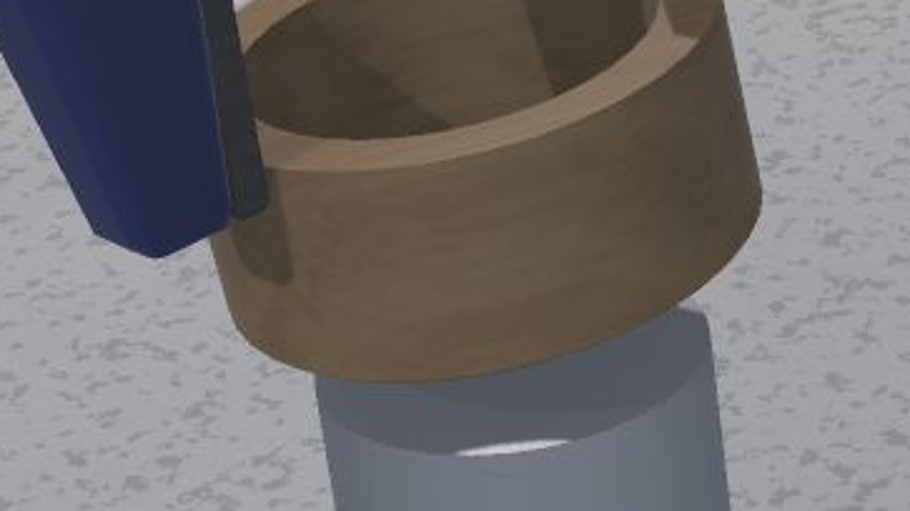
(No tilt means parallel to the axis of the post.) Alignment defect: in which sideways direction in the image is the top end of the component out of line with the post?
Left
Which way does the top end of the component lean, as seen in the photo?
Left
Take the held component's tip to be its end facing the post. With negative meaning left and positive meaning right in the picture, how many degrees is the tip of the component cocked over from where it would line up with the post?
5°
